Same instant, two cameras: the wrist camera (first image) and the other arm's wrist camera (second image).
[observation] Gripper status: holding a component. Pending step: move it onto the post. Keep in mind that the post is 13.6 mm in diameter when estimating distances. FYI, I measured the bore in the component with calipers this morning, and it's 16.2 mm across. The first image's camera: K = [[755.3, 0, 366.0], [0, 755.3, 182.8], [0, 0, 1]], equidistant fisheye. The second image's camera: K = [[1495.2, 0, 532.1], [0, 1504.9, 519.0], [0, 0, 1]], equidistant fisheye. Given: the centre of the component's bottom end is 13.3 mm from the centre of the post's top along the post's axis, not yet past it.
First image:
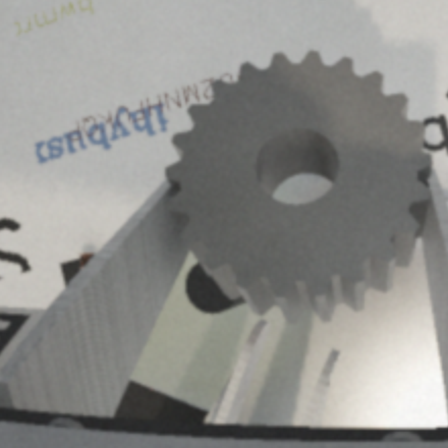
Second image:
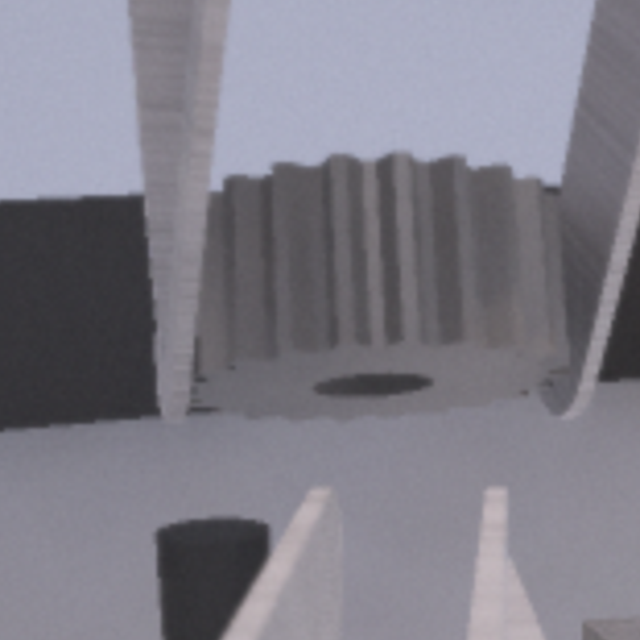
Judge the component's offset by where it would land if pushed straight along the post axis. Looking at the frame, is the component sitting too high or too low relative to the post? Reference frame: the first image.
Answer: Too high

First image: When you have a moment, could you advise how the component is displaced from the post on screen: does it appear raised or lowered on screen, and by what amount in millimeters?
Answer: Raised, 18.7 mm

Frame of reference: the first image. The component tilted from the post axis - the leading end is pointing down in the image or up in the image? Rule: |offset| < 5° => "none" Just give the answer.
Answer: Down

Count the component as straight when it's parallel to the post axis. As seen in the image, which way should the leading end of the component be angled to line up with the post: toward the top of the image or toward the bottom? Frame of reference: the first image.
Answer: top

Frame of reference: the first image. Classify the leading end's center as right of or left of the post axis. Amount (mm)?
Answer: Right, 25.1 mm

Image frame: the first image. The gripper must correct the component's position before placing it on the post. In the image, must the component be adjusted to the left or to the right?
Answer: To the left

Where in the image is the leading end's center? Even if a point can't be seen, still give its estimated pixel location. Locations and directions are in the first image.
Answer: [306, 207]

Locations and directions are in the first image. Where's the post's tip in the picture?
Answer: [211, 286]

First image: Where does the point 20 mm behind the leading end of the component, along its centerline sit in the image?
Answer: [298, 171]

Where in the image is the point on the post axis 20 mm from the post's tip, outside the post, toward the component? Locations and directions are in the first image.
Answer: [188, 291]

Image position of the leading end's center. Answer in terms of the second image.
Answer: [372, 385]

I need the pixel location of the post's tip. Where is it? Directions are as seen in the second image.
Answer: [212, 530]

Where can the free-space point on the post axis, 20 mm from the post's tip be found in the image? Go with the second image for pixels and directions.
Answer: [205, 359]

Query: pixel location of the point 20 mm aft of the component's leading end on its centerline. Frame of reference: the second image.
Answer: [365, 239]

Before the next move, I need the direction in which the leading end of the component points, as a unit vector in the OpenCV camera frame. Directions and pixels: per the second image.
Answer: [0.07, 0.99, -0.10]

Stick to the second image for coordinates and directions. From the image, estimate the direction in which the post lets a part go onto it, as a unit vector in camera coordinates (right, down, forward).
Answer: [0.00, 0.98, 0.22]

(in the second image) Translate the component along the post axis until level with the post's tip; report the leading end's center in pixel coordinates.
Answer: [374, 485]

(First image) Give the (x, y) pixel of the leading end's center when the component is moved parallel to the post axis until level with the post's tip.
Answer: [313, 209]

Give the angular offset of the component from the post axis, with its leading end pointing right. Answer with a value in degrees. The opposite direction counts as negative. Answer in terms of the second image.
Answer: 1
